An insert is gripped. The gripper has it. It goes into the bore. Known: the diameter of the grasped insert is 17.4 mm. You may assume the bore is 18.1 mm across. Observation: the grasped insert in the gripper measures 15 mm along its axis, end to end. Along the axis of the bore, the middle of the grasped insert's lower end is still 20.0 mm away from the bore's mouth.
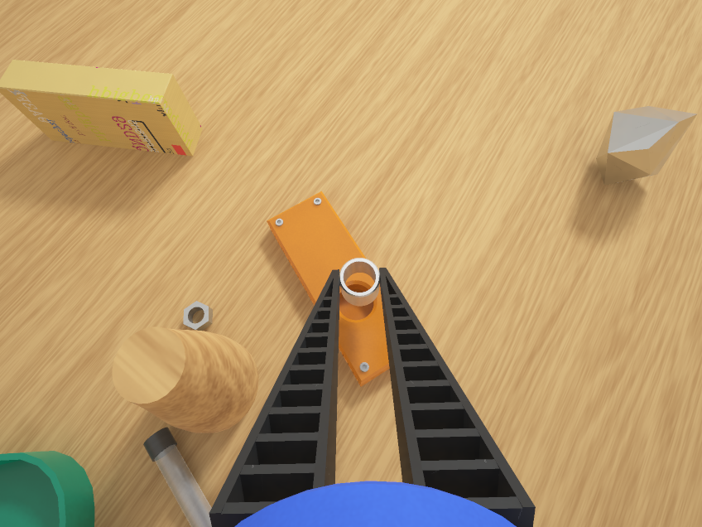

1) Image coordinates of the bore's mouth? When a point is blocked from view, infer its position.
(355,301)
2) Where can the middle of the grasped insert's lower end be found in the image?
(360,287)
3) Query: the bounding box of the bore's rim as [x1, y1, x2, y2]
[337, 283, 374, 319]
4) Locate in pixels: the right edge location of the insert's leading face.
(379,286)
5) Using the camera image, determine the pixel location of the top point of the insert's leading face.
(359,268)
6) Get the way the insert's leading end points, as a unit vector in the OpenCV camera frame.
[0.05, 0.44, 0.90]
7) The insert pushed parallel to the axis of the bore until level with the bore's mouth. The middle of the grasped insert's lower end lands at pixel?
(360,298)
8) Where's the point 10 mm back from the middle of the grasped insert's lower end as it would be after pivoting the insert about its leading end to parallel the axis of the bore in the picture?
(359,280)
